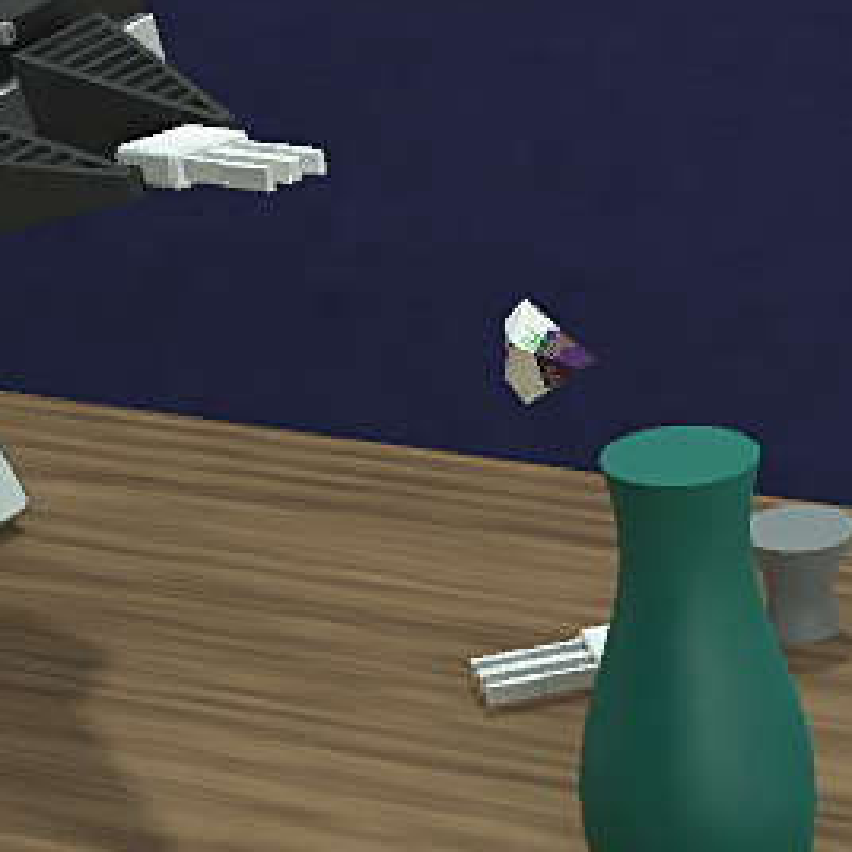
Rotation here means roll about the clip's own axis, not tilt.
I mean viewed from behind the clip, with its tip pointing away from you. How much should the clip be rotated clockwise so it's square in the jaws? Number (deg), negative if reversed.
10
